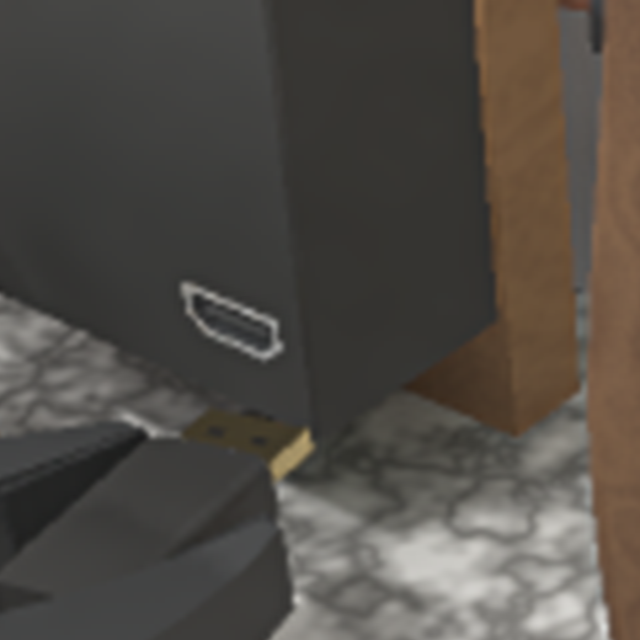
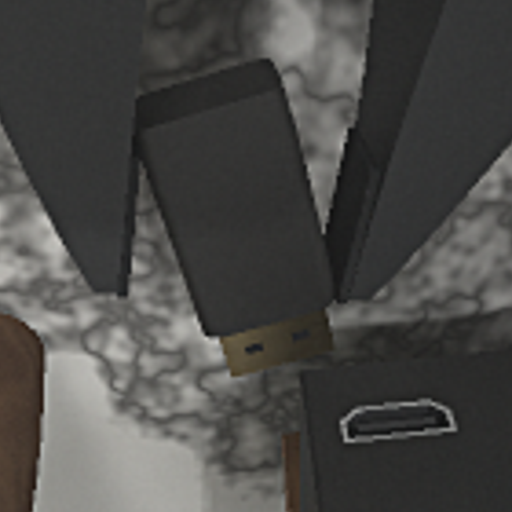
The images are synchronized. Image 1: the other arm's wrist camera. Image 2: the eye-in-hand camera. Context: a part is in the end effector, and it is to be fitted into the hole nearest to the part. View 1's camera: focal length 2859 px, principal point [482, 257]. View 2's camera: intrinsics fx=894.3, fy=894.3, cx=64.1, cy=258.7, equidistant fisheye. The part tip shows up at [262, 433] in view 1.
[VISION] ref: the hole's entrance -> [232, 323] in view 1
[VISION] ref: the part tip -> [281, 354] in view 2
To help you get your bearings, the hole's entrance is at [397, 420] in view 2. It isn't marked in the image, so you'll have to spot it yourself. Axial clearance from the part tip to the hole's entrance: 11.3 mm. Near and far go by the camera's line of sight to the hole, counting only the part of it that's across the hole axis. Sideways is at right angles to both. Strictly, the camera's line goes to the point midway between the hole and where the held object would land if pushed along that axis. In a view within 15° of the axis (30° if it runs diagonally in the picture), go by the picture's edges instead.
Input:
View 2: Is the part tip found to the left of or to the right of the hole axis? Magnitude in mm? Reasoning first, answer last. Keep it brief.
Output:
Tip at [281, 354], hole at [397, 420]
Gap along the axis ≈ 11.3 mm
Pushed straight in, it lands at [283, 413]
Its miss has a component of 114.4 px left
Scale that way ≈ 7.12 px/mm
Offset = 114.4 / 7.12 = 16.1 mm
=> left, 16.1 mm
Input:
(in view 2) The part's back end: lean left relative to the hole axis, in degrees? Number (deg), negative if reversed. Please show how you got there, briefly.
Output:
Tip at [281, 354]
30 mm back along its center line: [224, 162]
If it were straight, that would be at [271, 155]
The difference has a component of 46.0 px left
At about 8.83 px/mm, that's 46.0 / 8.83 = 5.2 mm
Its back end leans asin(5.2 / 30) = 10° that way, so its tip points right
=> 10
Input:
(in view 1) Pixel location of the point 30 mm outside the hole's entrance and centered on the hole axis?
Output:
[45, 440]
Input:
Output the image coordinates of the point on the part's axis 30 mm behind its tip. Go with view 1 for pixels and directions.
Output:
[105, 579]
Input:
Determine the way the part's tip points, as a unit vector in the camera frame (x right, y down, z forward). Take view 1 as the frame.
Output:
[0.51, -0.48, 0.72]
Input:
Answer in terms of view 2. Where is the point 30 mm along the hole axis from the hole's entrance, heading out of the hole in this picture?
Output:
[411, 242]
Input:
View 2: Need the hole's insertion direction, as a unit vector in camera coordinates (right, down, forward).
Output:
[0.18, 0.80, 0.57]
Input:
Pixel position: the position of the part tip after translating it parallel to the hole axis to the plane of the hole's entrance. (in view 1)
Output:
[330, 388]
